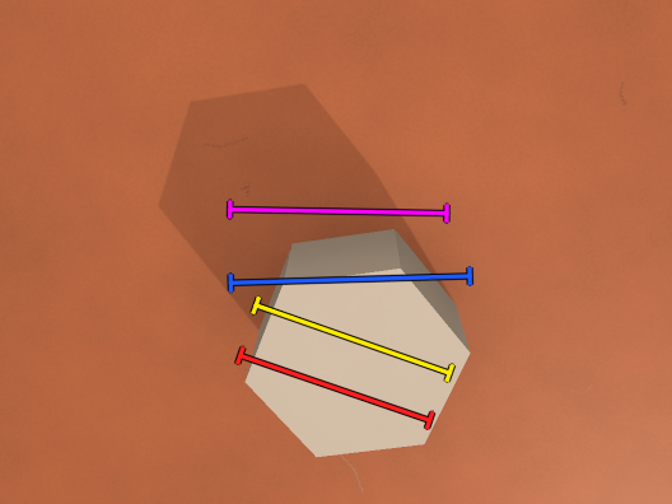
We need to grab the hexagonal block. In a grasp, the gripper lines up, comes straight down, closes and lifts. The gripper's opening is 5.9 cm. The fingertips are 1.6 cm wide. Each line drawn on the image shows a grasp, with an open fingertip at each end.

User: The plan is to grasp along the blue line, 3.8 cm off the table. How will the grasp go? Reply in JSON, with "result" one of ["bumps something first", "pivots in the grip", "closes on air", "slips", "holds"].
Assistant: {"result": "closes on air"}
